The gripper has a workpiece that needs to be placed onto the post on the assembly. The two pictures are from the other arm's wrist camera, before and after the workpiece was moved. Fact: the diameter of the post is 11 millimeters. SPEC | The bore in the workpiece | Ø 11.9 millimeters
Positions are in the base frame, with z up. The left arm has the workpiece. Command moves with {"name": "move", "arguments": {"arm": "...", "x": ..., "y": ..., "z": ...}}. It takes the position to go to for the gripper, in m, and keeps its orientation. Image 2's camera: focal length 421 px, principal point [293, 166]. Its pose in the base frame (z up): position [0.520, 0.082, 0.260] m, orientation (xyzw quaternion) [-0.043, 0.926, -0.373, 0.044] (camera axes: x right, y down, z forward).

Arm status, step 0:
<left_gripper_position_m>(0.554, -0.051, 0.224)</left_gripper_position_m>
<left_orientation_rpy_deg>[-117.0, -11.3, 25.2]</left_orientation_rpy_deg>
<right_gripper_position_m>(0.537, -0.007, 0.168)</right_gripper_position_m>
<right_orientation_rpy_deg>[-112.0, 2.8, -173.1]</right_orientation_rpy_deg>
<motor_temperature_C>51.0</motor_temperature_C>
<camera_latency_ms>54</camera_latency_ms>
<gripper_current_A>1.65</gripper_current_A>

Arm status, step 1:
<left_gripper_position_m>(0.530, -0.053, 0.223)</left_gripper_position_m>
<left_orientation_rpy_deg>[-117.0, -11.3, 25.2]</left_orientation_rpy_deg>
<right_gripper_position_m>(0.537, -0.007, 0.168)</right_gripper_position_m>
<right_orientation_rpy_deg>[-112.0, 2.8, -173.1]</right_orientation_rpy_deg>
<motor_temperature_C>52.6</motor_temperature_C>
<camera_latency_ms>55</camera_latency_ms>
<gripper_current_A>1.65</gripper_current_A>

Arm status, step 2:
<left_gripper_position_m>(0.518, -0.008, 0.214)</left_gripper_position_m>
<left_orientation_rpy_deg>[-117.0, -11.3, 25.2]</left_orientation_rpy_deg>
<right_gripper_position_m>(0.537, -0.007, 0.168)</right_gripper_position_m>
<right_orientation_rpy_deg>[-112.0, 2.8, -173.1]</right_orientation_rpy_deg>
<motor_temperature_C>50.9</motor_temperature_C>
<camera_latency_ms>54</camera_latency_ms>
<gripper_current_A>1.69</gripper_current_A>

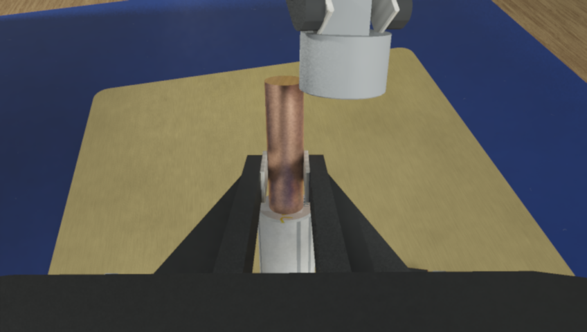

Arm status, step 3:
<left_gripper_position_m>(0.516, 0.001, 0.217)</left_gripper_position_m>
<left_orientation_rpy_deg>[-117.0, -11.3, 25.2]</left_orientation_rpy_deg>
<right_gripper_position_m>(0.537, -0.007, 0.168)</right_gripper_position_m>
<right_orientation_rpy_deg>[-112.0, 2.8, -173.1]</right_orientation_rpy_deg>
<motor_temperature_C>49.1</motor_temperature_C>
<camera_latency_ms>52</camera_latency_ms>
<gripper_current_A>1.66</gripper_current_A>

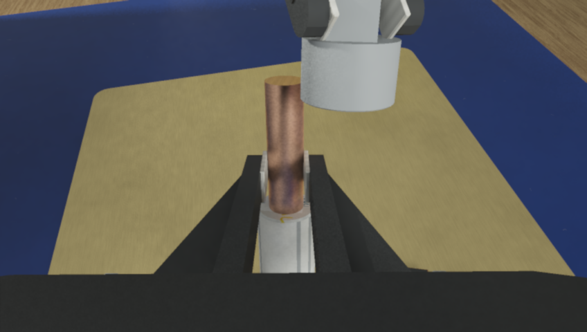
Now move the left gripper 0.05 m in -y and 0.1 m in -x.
{"name": "move", "arguments": {"arm": "left", "x": 0.416, "y": -0.049, "z": 0.217}}
